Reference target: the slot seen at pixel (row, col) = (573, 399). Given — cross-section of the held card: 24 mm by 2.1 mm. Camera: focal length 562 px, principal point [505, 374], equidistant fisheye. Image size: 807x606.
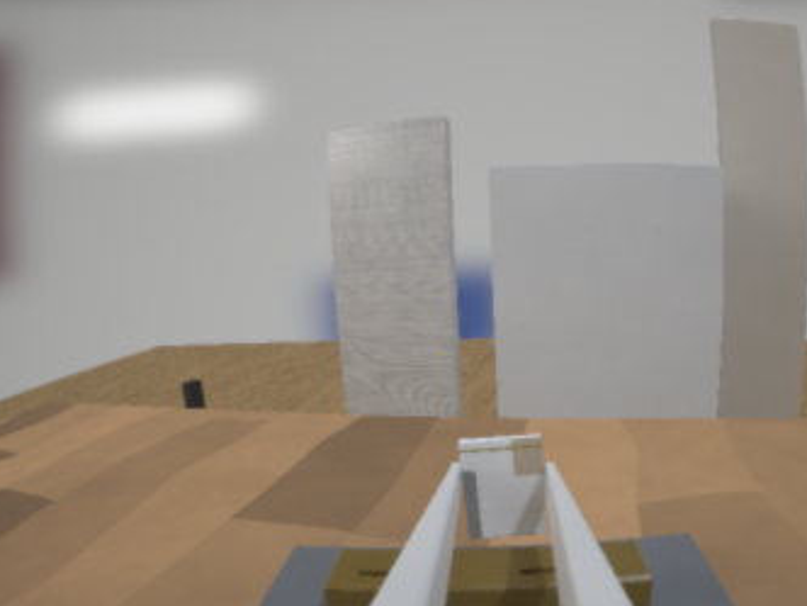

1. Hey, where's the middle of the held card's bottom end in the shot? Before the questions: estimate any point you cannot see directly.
[508, 535]

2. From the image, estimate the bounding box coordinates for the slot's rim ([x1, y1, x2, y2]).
[356, 570, 443, 576]

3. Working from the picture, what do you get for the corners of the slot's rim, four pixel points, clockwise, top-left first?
[358, 570], [443, 571], [442, 576], [356, 575]

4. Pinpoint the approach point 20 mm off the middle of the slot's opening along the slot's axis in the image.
[391, 511]

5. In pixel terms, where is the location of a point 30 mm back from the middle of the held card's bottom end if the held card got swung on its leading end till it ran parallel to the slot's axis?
[504, 444]

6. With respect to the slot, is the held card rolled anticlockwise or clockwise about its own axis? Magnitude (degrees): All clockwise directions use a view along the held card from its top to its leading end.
Clockwise, 1 degree

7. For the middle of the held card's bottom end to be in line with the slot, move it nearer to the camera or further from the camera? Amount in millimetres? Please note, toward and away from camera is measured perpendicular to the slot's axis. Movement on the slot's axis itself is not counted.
Nearer, 16 mm

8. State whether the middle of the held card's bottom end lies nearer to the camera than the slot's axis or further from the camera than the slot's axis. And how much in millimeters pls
Further, 16 mm

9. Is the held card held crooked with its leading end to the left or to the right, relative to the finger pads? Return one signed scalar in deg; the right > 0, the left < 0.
4

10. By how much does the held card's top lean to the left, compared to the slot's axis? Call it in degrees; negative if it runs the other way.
2

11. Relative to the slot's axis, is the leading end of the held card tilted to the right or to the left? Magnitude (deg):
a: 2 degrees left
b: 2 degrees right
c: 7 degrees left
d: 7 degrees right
b
